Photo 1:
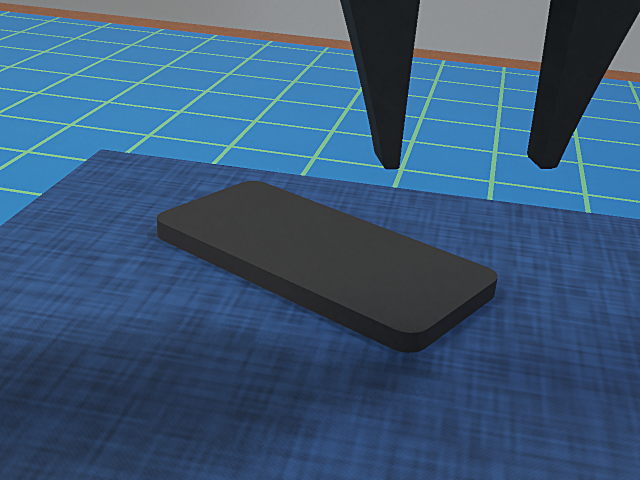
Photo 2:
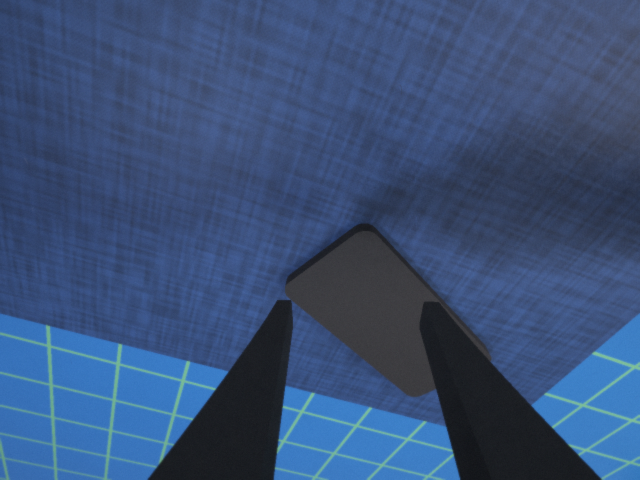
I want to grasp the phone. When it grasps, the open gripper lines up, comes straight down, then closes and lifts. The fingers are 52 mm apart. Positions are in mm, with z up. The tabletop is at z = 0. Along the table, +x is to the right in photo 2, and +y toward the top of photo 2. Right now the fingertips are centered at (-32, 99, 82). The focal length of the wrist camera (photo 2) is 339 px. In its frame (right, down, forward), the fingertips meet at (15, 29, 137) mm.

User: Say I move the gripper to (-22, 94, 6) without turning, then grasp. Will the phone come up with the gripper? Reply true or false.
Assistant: false

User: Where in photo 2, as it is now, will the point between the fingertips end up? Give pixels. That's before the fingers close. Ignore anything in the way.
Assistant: (364, 230)

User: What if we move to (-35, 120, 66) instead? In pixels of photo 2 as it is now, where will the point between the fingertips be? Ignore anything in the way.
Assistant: (349, 246)

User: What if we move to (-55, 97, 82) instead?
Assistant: (300, 314)

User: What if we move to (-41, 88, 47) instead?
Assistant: (333, 279)

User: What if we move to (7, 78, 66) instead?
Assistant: (434, 324)

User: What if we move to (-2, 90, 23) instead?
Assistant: (402, 251)

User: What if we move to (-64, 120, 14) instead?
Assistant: (292, 194)
